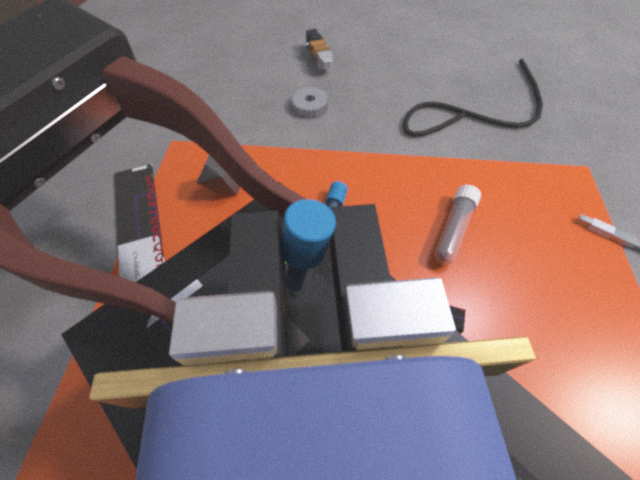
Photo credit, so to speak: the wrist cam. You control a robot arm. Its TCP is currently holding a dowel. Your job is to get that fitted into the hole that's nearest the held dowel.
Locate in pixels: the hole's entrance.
(296, 289)
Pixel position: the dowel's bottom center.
(293, 284)
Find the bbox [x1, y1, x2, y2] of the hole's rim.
[288, 281, 305, 298]
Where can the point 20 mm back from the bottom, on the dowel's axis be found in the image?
(299, 260)
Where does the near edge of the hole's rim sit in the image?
(298, 298)
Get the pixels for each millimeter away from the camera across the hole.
2.1
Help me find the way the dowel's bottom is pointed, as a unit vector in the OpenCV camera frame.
[-0.17, 0.53, 0.83]
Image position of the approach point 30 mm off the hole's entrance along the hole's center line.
(291, 256)
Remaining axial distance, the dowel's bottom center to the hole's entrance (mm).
11.4 mm
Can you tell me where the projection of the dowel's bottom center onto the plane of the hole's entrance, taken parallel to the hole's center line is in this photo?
(295, 295)
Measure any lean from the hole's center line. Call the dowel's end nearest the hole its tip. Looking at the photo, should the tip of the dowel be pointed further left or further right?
It should be pointed further right.
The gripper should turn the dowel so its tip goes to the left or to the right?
So the tip goes to the right.
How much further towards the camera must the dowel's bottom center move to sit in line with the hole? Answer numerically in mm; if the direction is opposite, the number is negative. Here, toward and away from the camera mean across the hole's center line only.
-2.3
